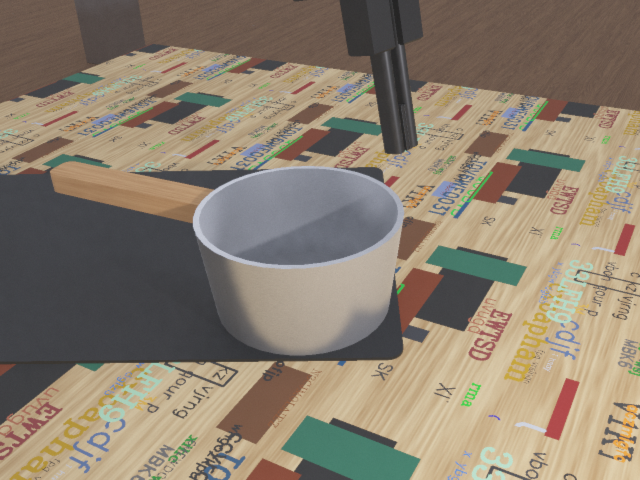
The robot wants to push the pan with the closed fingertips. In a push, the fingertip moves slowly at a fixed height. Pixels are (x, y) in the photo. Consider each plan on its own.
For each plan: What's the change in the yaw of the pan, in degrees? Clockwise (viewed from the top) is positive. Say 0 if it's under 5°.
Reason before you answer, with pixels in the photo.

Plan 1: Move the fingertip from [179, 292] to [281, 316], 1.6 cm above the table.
Center of mass: [288, 262]
Looking along the push, its line passes 4.0 cm right of the center of mass.
Pushing on the right turns it counterclockwise.
Answer: -36

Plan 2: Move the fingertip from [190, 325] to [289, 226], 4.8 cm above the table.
Center of mass: [288, 262]
Looking along the push, its line passes 0.1 cm left of the center of mass.
That leaves almost no lever to turn it.
Answer: 0
